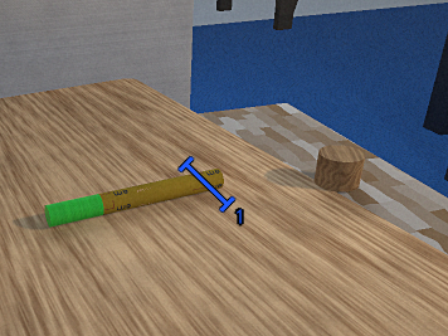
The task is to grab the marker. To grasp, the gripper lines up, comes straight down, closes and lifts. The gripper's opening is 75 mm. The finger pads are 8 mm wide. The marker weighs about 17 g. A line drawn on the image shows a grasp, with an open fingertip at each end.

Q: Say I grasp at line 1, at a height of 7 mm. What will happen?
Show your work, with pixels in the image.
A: Open fingertips: (185, 164) and (227, 204)
Way in: clear.
The fingers overlap it by 9 mm from their tips.
Width at the pads: 16 mm
Once gripped, the pads press on it head-on.
Weight: about 17 g
Center of mass: (136, 196), 58 mm horizontally from the middle of where it's gripped
The pads can hold that.
Answer: It's held firmly, and lifts cleanly.
